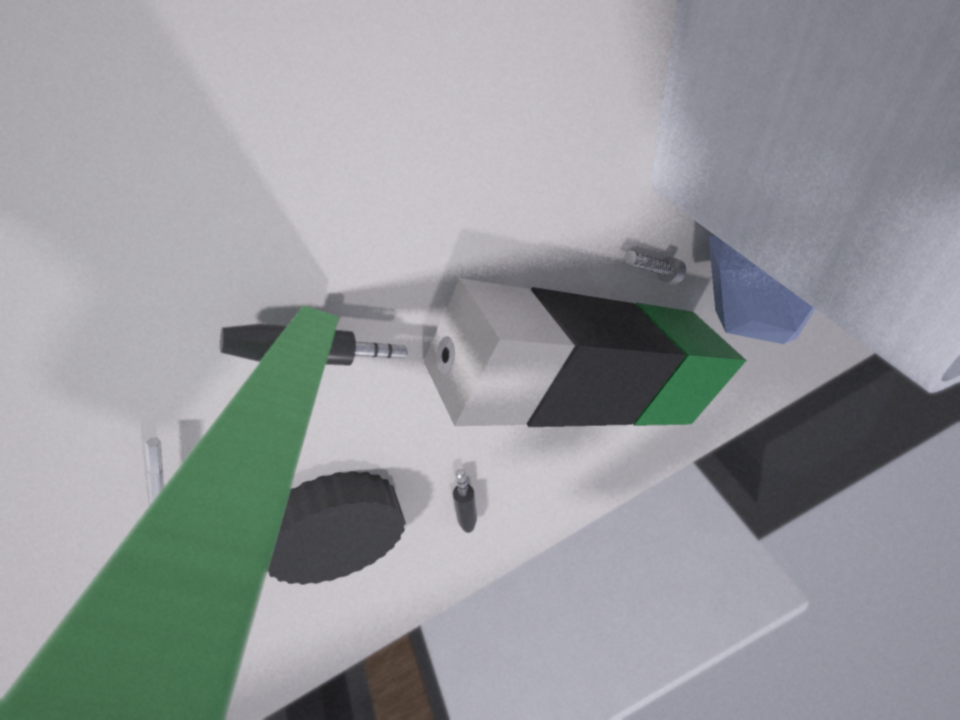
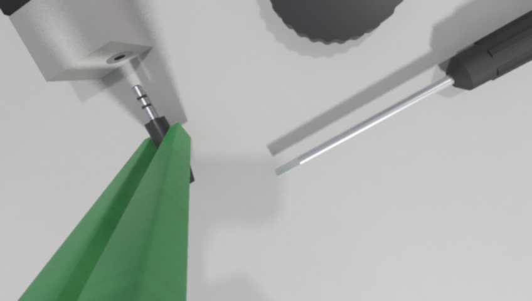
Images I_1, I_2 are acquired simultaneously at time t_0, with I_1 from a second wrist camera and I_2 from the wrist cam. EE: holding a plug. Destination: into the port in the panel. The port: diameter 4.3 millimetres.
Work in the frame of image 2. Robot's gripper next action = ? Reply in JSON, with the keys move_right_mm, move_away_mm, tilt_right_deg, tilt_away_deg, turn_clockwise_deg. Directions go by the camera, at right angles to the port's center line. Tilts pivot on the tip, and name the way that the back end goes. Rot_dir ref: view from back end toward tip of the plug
{"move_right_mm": -0.1, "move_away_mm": -0.2, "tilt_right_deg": 0, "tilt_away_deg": 0, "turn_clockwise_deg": 0}
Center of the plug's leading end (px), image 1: [405, 352]
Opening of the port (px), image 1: [445, 355]
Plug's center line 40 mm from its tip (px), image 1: [226, 340]
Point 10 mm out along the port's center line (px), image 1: [410, 353]
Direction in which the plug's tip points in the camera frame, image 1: [0.84, 0.05, 0.54]
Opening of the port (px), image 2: [119, 57]
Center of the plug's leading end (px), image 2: [135, 86]
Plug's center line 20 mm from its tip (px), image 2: [162, 135]
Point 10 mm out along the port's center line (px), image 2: [133, 83]
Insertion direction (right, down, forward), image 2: [-0.44, -0.89, -0.15]
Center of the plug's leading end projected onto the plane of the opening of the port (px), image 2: [120, 57]
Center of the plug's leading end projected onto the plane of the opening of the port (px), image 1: [445, 354]
